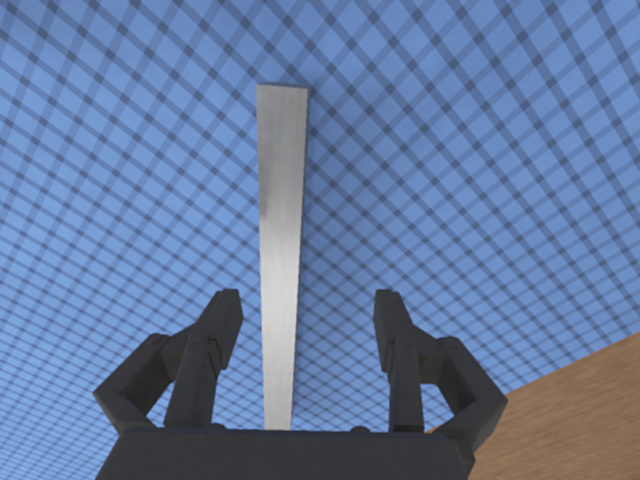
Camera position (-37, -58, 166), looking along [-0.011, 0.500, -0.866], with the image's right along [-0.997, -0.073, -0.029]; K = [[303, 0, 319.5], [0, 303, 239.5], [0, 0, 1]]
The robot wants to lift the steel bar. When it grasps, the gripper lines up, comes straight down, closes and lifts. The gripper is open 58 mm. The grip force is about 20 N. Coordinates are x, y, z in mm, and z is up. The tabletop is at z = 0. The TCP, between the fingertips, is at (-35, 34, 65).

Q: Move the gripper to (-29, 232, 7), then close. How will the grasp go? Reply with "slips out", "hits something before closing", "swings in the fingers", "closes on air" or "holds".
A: swings in the fingers
